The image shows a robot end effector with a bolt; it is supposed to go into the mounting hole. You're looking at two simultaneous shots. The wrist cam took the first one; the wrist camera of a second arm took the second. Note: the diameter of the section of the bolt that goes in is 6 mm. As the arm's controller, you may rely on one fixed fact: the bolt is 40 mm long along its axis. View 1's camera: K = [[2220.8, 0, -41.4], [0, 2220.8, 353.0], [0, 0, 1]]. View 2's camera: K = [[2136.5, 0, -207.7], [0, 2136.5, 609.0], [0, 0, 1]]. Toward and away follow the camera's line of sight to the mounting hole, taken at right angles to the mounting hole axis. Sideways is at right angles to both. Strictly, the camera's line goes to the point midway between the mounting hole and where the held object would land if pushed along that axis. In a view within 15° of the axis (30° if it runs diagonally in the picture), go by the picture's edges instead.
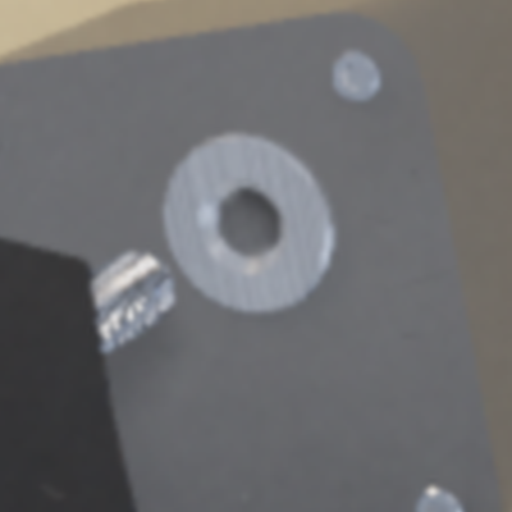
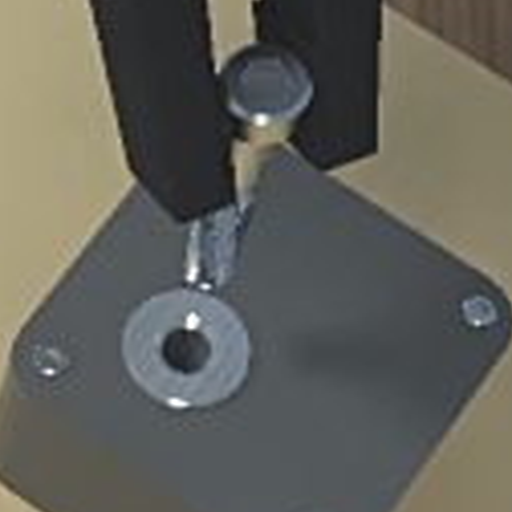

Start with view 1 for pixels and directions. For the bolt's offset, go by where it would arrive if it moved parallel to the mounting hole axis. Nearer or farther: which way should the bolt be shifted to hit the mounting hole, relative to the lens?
Farther

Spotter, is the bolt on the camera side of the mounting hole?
Yes
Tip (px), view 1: (143, 286)
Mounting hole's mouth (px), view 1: (243, 226)
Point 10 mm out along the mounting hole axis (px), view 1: (189, 260)
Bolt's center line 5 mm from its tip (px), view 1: (114, 303)
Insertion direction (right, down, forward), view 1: [0.55, -0.32, 0.77]
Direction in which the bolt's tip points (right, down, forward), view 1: [0.51, -0.28, 0.81]
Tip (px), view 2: (207, 266)
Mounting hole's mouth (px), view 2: (188, 346)
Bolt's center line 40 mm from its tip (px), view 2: (265, 80)
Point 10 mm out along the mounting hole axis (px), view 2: (205, 311)
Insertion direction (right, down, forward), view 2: [-0.03, 0.31, 0.95]
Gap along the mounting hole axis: 20.8 mm
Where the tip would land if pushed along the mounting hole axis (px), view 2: (171, 343)
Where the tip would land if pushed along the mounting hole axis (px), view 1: (259, 214)
